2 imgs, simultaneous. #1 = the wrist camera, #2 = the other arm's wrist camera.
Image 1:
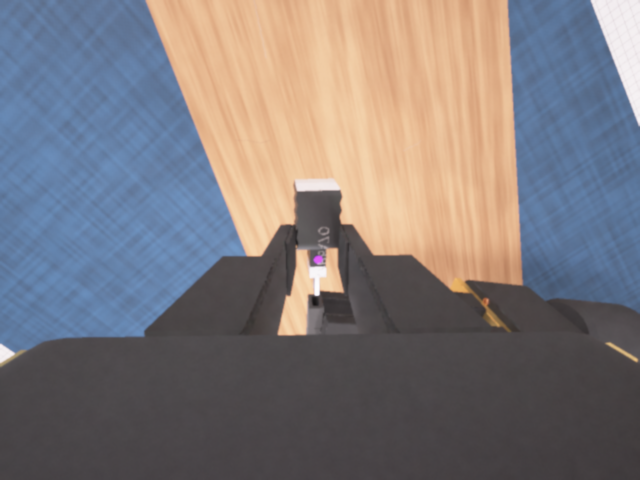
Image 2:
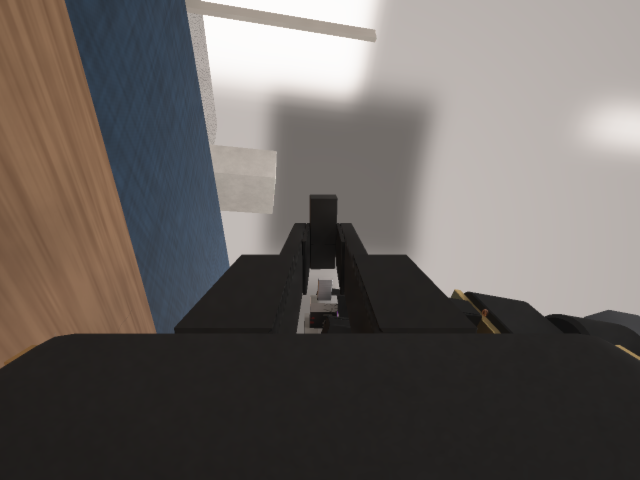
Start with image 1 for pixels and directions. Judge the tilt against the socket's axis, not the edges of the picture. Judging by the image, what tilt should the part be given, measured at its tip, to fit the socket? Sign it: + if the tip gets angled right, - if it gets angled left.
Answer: -2°

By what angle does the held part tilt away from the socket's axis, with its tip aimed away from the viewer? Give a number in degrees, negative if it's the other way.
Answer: -2

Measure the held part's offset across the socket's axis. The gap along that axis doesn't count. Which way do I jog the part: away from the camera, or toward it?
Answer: away

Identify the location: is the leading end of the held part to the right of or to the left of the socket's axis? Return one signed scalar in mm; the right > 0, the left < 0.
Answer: +0.2

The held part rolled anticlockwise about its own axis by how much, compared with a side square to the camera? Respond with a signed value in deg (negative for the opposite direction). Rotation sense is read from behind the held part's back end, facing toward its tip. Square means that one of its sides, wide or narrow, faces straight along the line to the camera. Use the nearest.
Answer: +7
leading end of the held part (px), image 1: (316, 291)
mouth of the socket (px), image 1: (315, 300)
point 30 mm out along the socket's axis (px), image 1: (317, 252)
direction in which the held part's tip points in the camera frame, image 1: [-0.01, 0.90, 0.43]
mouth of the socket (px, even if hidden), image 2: (322, 266)
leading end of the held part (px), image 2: (325, 278)
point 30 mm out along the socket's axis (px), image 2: (321, 314)
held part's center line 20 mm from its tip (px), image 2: (323, 309)
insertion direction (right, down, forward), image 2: [0.02, -0.92, -0.39]
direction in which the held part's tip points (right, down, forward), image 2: [0.05, -0.90, -0.42]
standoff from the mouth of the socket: 7.6 mm
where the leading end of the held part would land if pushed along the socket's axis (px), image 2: (325, 266)
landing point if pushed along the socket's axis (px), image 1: (315, 302)

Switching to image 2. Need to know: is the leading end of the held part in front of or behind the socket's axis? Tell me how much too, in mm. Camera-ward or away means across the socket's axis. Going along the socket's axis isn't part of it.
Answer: 0.2 mm behind
